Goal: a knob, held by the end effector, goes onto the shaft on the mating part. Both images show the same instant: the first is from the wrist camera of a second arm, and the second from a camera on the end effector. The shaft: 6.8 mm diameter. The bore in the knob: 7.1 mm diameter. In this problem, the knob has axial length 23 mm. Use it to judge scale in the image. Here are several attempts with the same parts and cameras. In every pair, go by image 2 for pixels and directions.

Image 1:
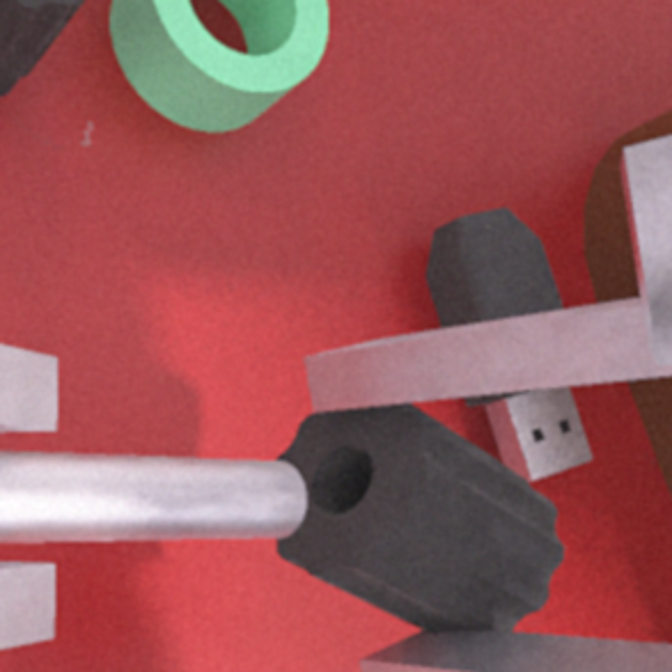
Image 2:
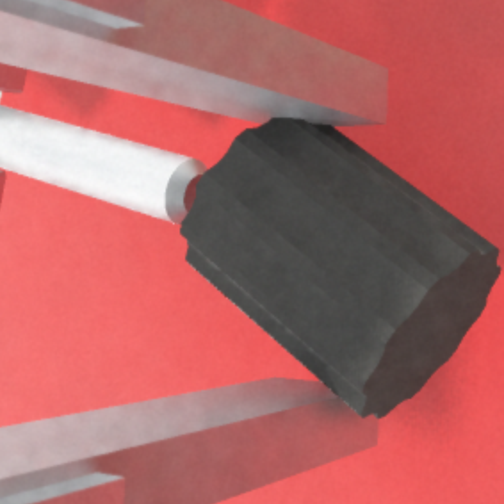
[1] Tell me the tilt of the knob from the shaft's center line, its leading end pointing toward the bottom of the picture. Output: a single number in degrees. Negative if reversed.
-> -20

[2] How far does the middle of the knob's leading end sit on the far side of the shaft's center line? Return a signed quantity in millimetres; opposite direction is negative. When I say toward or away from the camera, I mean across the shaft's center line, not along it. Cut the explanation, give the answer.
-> 0

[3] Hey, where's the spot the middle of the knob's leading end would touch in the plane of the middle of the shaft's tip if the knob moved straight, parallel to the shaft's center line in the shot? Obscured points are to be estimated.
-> [201, 176]

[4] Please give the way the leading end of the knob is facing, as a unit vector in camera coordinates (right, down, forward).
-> [-0.74, -0.56, 0.37]

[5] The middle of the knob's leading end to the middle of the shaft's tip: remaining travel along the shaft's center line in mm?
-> 7 mm

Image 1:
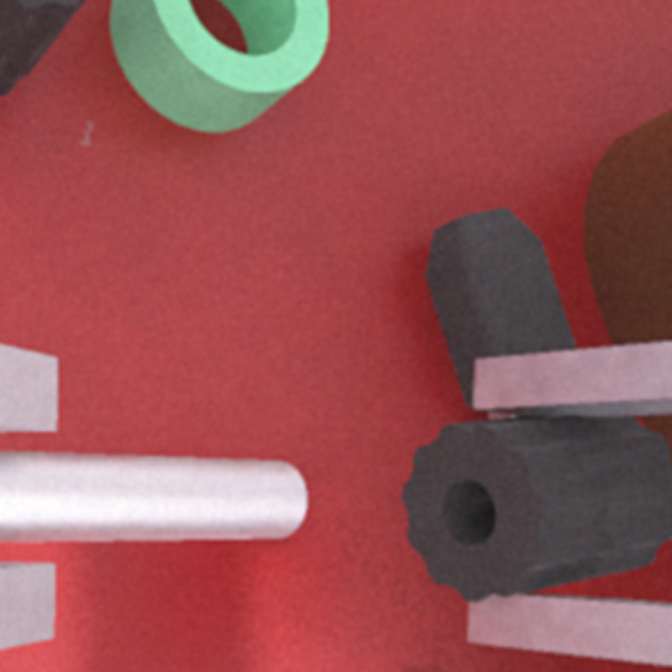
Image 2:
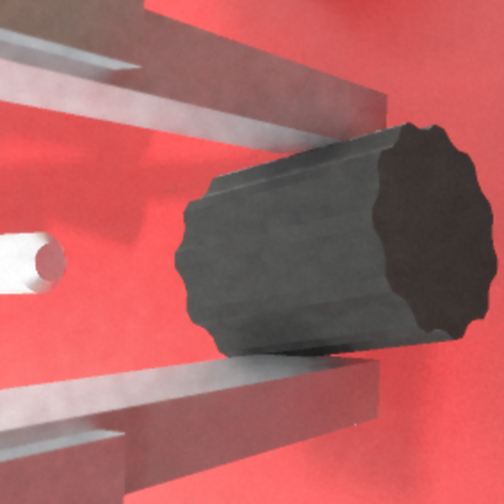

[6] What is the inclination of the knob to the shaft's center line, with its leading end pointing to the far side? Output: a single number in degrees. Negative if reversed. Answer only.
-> 6

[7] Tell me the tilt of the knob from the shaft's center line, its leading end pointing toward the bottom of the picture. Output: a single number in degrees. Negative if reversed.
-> 7

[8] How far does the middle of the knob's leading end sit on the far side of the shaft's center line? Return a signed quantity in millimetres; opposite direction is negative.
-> 1

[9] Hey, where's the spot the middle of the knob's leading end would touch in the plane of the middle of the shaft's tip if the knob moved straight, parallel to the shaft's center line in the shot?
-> [56, 272]

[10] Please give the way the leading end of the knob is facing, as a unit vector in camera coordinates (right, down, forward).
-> [-0.81, 0.18, 0.56]

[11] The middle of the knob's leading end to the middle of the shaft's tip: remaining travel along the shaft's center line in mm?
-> 27 mm

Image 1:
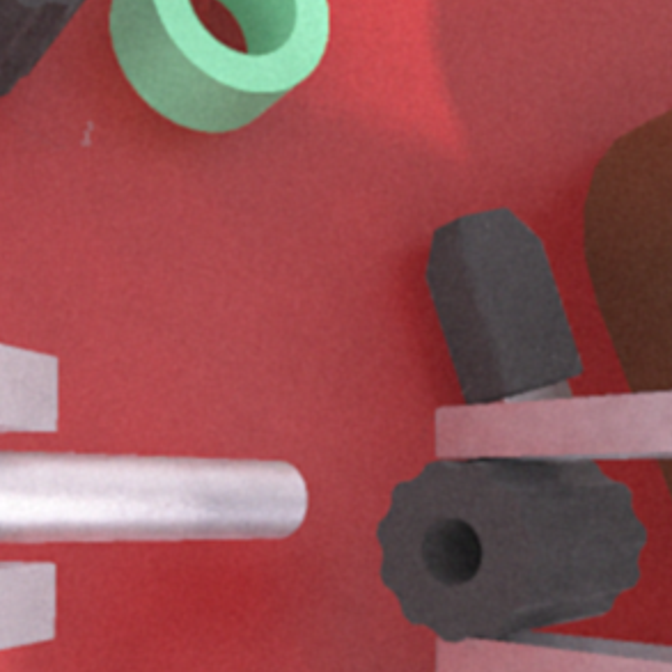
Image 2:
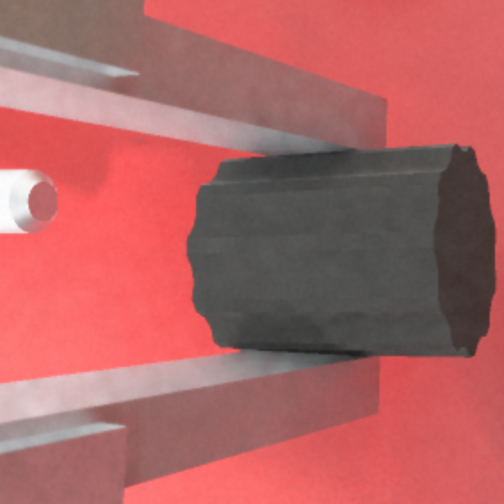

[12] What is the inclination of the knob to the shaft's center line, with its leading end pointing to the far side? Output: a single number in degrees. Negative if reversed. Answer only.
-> -3

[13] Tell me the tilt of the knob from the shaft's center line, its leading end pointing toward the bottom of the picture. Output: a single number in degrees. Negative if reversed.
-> 3

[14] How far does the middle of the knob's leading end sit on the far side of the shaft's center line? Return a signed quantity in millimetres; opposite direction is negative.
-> 1

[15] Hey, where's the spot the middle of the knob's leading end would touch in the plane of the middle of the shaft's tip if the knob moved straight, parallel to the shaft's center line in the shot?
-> [47, 249]

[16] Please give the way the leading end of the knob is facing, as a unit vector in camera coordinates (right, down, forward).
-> [-0.94, 0.04, 0.35]

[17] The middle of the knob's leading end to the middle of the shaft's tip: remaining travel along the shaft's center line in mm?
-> 25 mm
